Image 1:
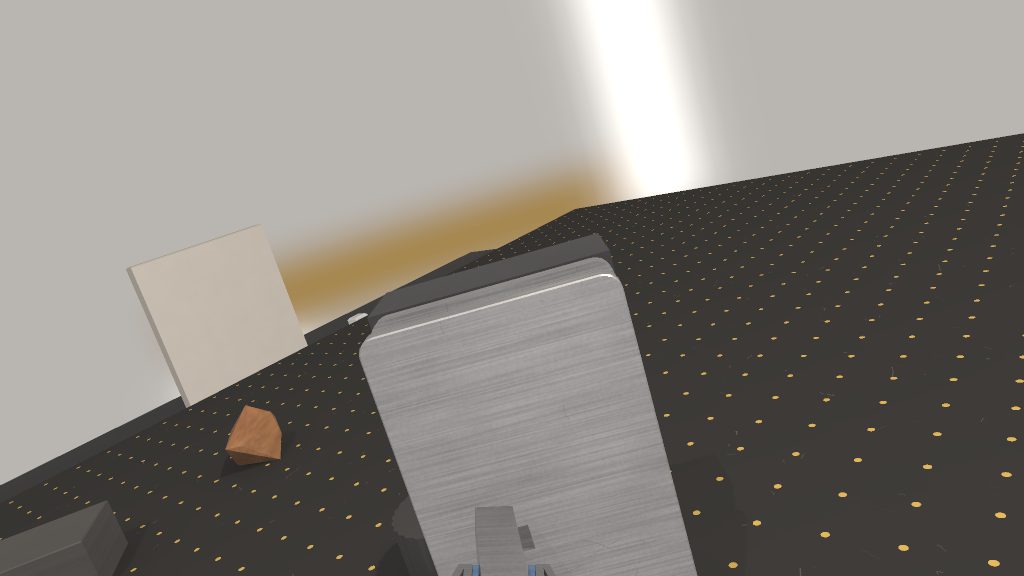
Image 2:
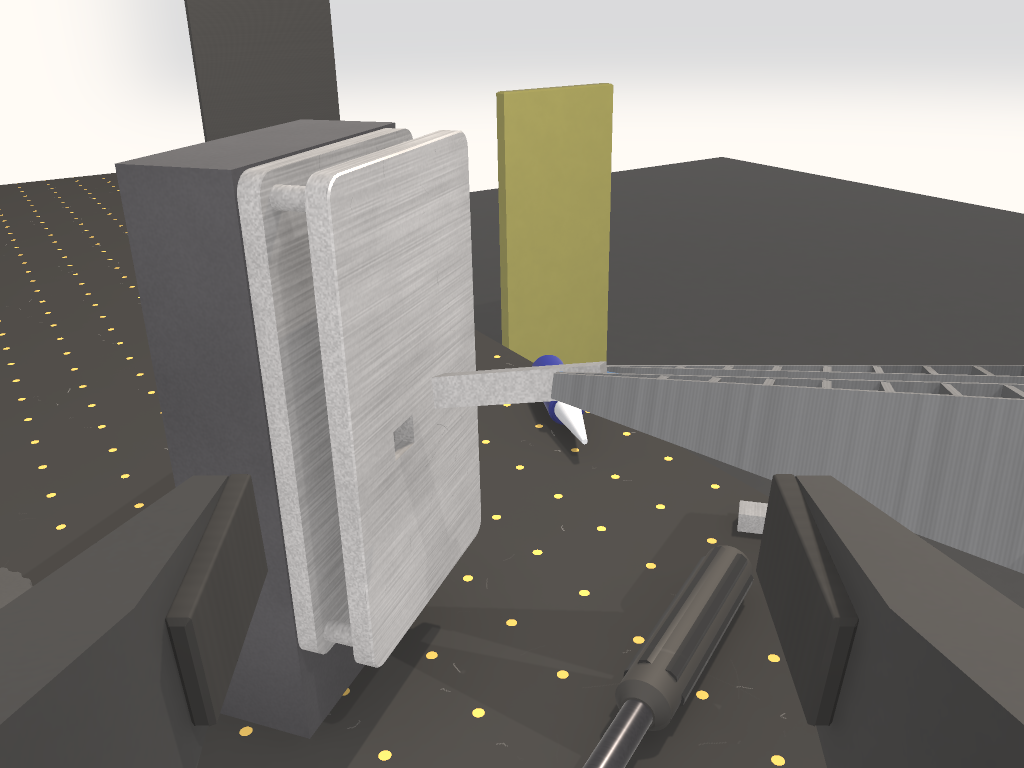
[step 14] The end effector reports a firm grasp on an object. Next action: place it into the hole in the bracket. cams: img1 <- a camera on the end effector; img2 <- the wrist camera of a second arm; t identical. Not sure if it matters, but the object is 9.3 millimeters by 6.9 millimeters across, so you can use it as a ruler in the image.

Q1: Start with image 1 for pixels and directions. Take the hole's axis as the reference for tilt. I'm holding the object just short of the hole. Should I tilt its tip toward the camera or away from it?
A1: Toward the camera.
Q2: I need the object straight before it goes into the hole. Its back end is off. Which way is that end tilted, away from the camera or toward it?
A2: Toward the camera.
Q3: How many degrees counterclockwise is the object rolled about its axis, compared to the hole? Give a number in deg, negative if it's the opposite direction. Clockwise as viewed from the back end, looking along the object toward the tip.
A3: -16
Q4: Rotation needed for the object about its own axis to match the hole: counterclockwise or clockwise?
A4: Counterclockwise
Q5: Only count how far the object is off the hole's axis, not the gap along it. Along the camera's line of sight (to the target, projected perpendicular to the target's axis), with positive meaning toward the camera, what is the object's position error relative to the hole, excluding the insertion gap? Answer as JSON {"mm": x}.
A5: {"mm": 12.8}
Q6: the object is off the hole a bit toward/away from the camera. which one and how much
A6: toward, 12.8 mm
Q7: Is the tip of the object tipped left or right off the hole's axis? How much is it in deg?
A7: 5° left
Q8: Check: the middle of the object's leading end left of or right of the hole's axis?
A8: Left
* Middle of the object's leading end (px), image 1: (493, 520)
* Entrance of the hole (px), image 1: (513, 541)
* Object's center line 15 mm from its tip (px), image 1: (497, 547)
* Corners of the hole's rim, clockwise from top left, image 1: (492, 533), (527, 524), (535, 548), (499, 557)
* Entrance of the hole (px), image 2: (404, 437)
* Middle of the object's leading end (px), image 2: (439, 390)
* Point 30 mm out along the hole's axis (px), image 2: (525, 456)
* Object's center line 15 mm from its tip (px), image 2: (504, 386)
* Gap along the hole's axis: 10.3 mm
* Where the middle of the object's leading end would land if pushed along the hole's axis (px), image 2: (398, 384)
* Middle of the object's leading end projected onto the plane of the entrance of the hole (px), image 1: (495, 497)
